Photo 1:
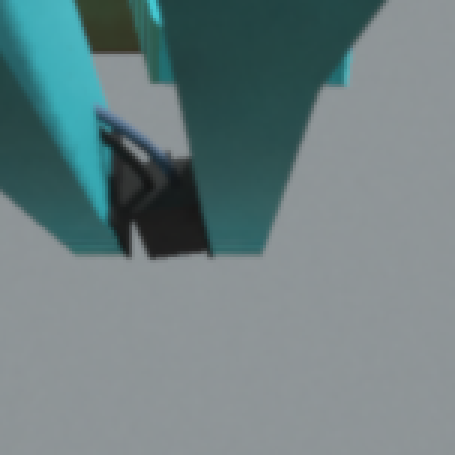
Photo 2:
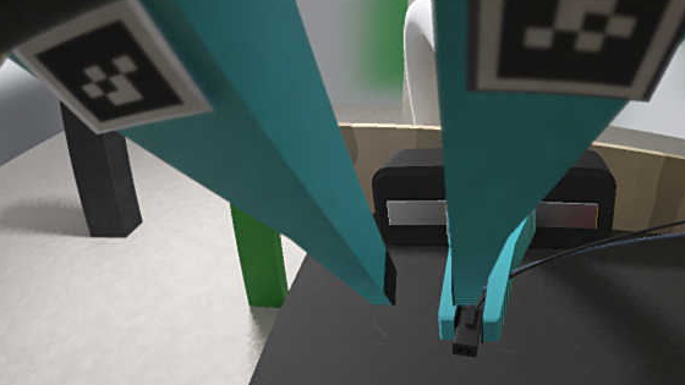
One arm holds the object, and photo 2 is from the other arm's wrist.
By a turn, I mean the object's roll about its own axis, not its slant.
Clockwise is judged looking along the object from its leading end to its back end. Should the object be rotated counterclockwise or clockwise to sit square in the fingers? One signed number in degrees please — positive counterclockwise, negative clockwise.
8
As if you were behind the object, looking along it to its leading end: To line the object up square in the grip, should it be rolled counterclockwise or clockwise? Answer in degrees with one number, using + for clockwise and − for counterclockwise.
8
